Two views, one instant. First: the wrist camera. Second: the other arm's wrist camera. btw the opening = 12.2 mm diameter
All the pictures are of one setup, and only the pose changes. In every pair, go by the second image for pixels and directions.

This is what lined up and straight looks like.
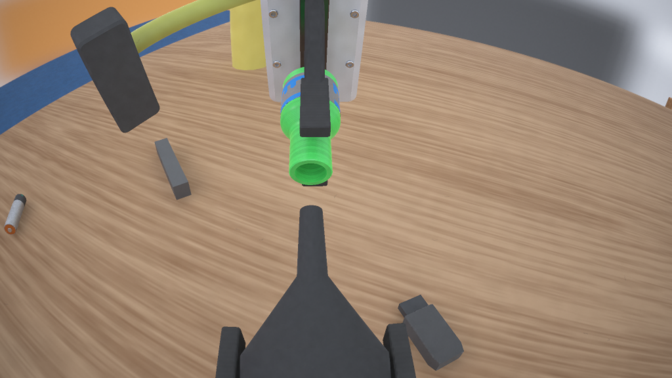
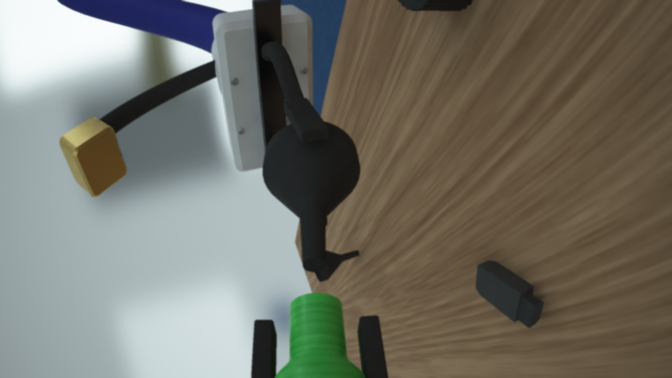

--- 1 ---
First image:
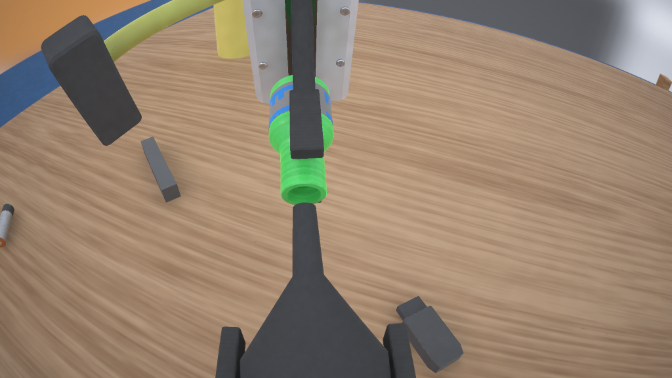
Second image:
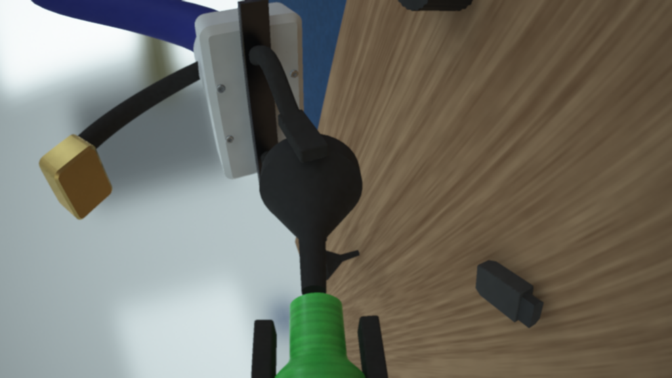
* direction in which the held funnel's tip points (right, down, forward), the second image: [0.07, 0.65, -0.76]
